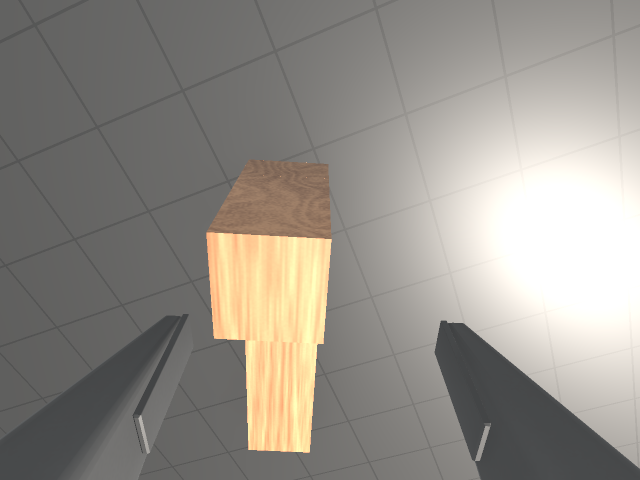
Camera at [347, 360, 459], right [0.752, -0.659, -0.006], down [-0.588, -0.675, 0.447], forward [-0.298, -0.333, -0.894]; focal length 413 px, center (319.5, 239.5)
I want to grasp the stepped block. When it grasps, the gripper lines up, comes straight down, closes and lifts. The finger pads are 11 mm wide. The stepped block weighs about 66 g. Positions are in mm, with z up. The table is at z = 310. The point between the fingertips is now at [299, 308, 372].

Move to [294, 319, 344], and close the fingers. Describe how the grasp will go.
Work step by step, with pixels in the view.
Open fingertips: [179, 261] and [382, 267]
Their height above the table: 34 mm
Way in: clear.
The fingers overlap it by 28 mm from their tips.
Width at the pads: 29 mm
Once gripped, the pads press on it head-on.
Weight: about 66 g
Center of mass: [281, 303], 25 mm horizontally from the middle of where it's gripped
The pads can hold that.
Answer: It's held firmly, and lifts cleanly.
